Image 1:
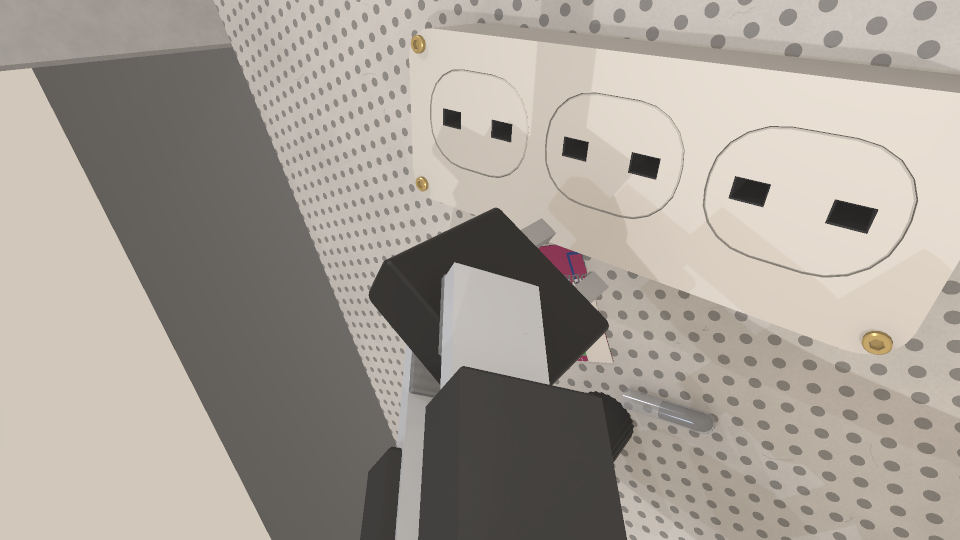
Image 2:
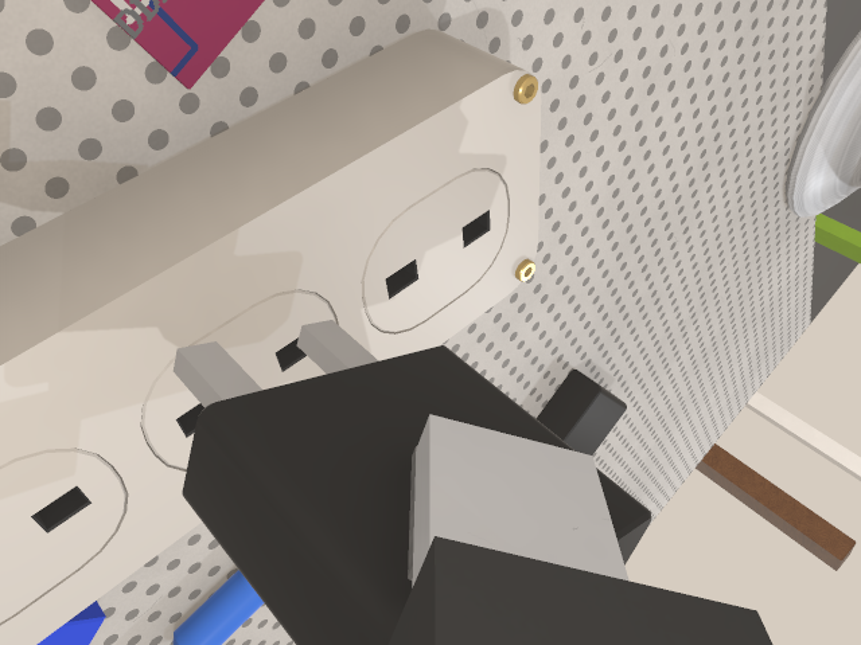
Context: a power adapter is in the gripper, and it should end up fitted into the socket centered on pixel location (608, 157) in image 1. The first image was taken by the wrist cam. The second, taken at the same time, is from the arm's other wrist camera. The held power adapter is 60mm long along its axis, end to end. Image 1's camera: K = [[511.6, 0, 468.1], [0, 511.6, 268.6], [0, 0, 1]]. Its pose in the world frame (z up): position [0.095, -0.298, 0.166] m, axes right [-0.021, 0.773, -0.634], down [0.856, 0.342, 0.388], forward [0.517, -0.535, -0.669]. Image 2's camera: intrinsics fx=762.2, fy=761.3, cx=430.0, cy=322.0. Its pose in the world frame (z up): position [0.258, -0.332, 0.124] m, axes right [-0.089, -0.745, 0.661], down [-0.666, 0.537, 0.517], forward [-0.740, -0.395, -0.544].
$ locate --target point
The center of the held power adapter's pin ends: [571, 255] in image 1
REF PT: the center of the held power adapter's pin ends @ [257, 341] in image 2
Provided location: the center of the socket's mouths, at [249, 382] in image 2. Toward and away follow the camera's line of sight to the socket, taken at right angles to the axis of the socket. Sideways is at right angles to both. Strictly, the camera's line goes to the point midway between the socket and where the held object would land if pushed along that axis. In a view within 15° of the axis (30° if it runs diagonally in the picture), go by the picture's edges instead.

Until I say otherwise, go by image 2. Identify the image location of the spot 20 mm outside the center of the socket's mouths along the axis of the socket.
[309, 444]
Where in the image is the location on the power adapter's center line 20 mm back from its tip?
[333, 417]
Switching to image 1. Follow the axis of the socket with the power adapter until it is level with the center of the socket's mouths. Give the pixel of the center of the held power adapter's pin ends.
[597, 236]
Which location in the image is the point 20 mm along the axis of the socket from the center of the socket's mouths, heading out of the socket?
[574, 175]
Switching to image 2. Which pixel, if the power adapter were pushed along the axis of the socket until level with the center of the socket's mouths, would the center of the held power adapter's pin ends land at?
[205, 290]
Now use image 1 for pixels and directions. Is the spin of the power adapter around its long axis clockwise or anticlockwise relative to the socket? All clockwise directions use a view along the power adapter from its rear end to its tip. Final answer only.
Clockwise
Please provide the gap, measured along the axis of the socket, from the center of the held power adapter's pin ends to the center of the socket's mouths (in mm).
16.1 mm
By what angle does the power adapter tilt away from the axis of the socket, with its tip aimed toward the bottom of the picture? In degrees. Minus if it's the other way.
1
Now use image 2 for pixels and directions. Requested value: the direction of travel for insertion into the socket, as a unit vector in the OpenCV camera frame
[-0.66, -0.52, 0.54]
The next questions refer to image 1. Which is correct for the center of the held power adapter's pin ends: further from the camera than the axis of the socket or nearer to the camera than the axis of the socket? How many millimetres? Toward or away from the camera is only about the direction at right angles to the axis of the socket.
Further, 18.2 mm
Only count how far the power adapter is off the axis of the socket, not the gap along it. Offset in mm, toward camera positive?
-18.2 mm
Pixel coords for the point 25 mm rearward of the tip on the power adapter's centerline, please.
[524, 288]
